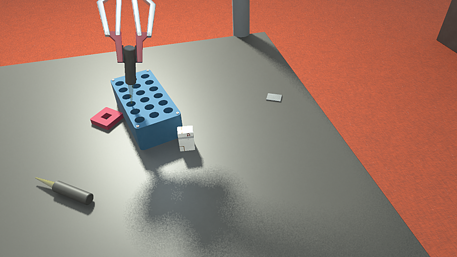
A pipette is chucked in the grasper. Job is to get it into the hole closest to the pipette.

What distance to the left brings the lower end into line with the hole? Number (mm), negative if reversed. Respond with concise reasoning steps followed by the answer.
Lower end at (131, 103), hole at (130, 103)
Gap along the axis ≈ 3.5 mm
Pushed straight in, it lands at (131, 104)
Its miss has a component of 0.8 px to the right
Scale that way ≈ 0.6 px/mm
Offset = 0.8 / 0.6 = 1.3 mm
Answer: 1.3
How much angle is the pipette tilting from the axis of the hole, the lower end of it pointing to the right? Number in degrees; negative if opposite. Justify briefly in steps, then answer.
Lower end at (131, 103)
50 mm back along its center line: (130, 78)
If it were straight, that would be at (125, 78)
The difference has a component of 5.2 px to the right
At about 0.64 px/mm, that's 5.2 / 0.64 = 8.1 mm
Its top leans asin(8.1 / 50) = 9° that way, so its lower end points to the left
Answer: -9
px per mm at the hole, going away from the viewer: 0.3
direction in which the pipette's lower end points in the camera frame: [-0.14, 0.77, 0.62]
